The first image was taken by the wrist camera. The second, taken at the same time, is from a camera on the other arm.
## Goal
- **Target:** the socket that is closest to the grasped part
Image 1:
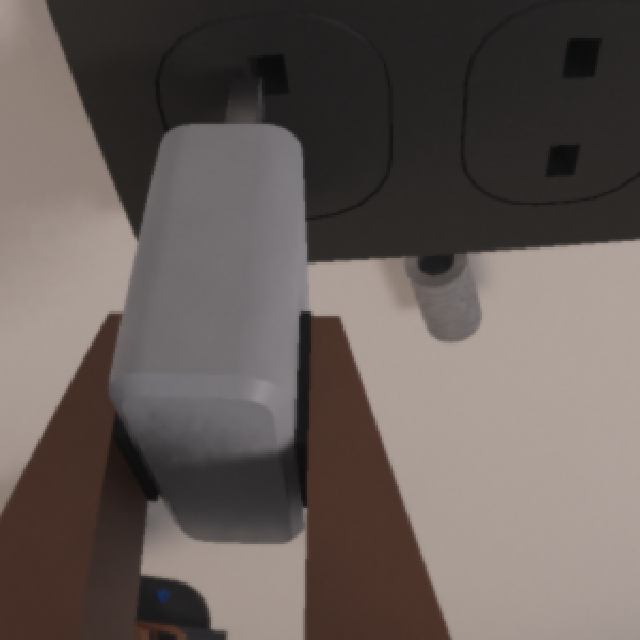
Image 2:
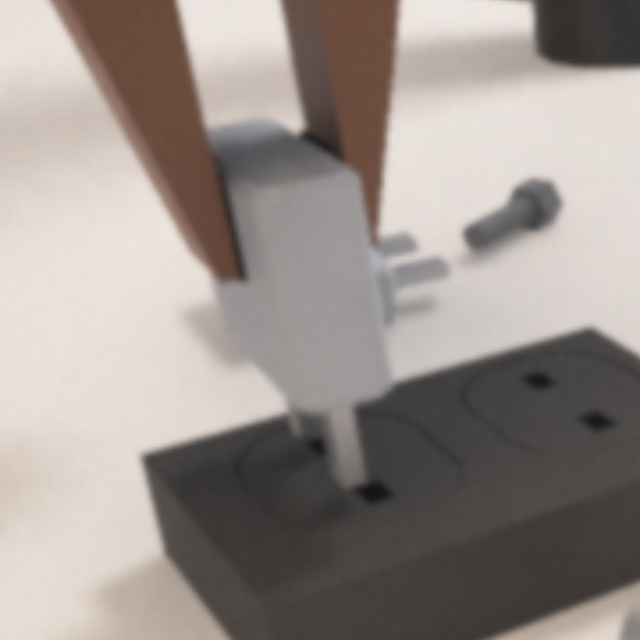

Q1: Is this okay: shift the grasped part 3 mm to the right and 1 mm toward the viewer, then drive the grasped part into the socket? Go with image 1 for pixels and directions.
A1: Not yet. Turn the grasped part 3.7 deg anticlockwise, as seen from its back end. Then make that move, and push it straight in.
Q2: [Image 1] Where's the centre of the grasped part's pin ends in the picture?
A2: (254, 148)
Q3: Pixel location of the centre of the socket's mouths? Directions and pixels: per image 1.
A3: (277, 130)
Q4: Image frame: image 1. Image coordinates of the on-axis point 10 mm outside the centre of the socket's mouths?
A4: (275, 176)
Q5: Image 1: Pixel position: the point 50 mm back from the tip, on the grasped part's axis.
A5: (223, 451)
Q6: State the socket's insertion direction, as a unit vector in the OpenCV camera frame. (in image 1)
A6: [-0.03, -0.74, 0.67]
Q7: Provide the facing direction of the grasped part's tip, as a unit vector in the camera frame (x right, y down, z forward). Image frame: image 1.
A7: [0.00, -0.72, 0.69]
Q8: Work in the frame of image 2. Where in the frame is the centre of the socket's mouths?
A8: (348, 468)
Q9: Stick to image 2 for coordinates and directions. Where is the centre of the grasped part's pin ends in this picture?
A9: (328, 457)
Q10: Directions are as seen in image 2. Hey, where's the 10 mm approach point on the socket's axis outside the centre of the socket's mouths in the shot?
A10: (340, 418)
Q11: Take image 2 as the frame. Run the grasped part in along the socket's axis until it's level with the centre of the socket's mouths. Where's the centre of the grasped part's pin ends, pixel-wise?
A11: (330, 474)
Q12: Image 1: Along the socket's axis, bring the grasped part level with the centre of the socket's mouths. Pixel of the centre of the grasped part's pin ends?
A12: (255, 133)
